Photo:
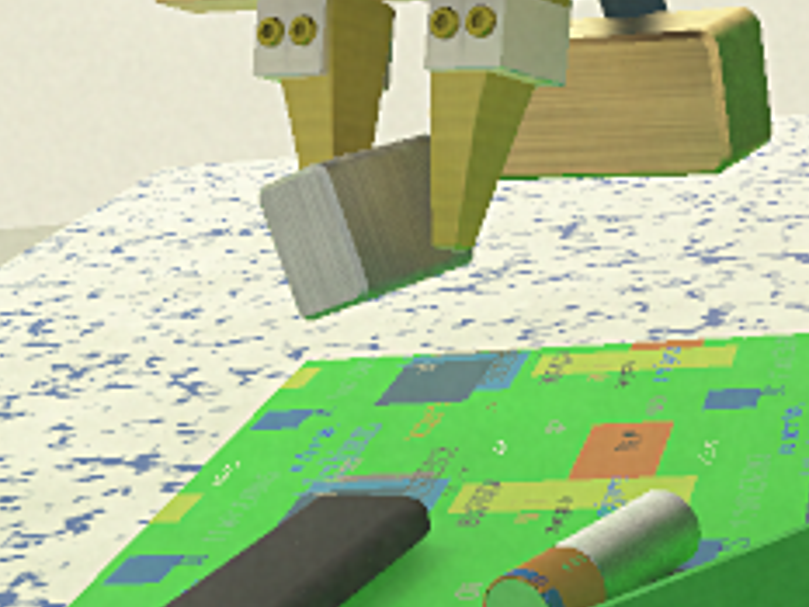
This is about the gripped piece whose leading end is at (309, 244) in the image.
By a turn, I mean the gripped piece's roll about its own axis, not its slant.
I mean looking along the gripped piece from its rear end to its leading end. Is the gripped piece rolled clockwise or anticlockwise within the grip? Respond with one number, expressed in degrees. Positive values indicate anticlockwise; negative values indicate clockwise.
-18
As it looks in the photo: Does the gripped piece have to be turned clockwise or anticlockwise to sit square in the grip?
clockwise
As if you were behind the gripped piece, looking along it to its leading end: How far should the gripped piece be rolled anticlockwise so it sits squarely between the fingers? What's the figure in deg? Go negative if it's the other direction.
18
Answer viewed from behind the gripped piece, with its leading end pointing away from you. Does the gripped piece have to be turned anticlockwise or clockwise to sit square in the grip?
anticlockwise
